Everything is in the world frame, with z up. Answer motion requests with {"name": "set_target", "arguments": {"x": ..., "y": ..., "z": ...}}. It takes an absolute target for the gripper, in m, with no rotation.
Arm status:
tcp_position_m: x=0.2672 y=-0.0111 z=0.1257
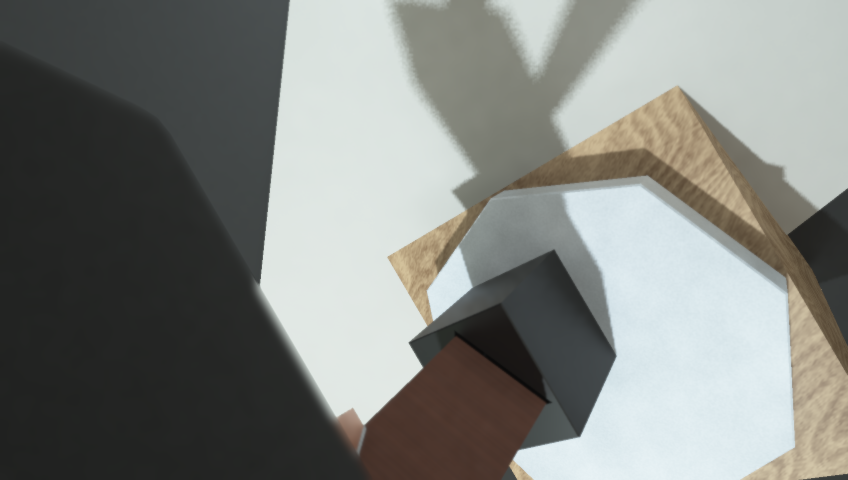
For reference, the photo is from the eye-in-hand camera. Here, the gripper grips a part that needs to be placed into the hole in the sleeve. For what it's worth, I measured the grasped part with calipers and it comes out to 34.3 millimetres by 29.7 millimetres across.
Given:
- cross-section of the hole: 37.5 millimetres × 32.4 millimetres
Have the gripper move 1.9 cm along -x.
{"name": "set_target", "arguments": {"x": 0.2482, "y": -0.0111, "z": 0.1257}}
